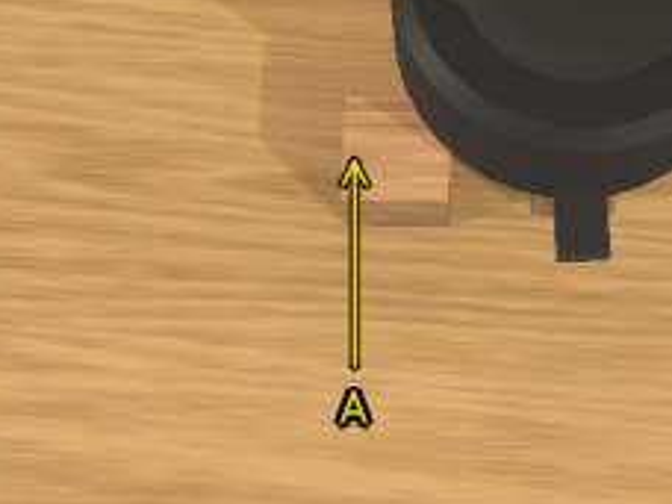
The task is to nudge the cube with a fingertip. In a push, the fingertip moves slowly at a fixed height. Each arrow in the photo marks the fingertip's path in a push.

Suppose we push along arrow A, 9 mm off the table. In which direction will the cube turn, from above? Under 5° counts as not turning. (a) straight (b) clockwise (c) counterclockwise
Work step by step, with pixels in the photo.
The push goes from [354, 366] to [354, 161].
In the photo, it goes mostly up.
The center of mass is at [397, 162]. Projected to the push's height, it's at [398, 168].
The push's line passes left of the center of mass.
Pushing up, left of the center of mass, turns it clockwise.
Answer: b
